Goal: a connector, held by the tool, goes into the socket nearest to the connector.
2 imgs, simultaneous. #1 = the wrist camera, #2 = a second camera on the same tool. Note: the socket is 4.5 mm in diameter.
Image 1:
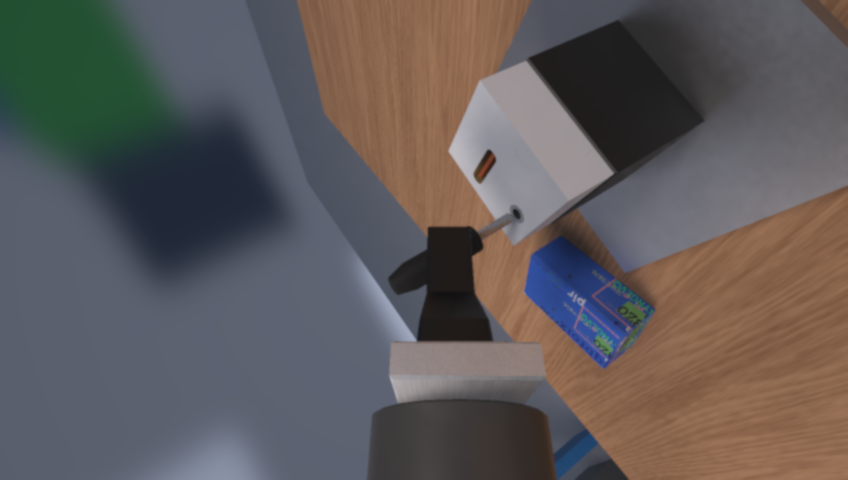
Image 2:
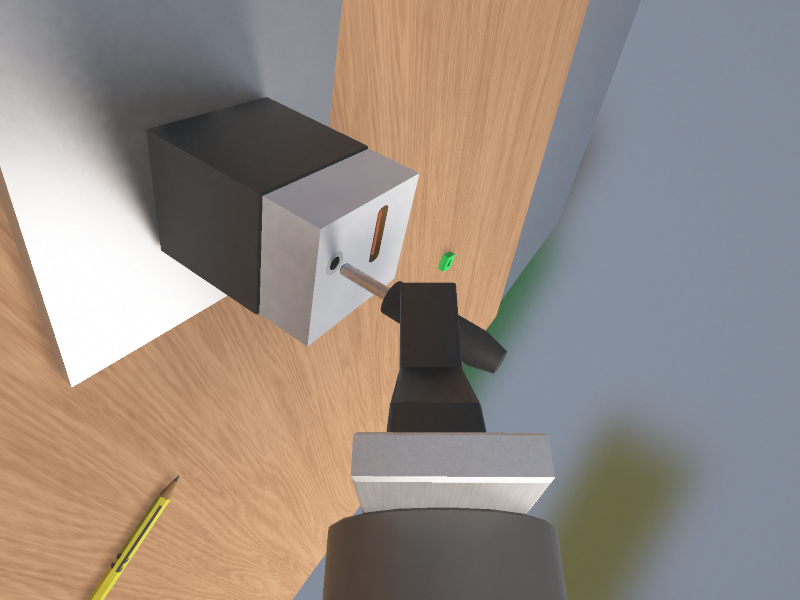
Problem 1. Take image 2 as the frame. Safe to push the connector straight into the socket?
Yes. It's lined up and straight, so slide it straight in.
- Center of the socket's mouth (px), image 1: [516, 214]
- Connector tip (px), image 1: [510, 217]
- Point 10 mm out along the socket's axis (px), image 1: [496, 225]
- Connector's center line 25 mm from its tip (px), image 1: [459, 247]
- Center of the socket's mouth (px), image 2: [334, 263]
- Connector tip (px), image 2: [342, 267]
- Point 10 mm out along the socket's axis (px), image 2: [361, 279]
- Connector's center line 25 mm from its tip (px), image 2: [411, 309]
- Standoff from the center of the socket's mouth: 3 mm
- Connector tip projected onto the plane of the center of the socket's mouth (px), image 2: [335, 263]
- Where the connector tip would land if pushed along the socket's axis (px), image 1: [516, 213]
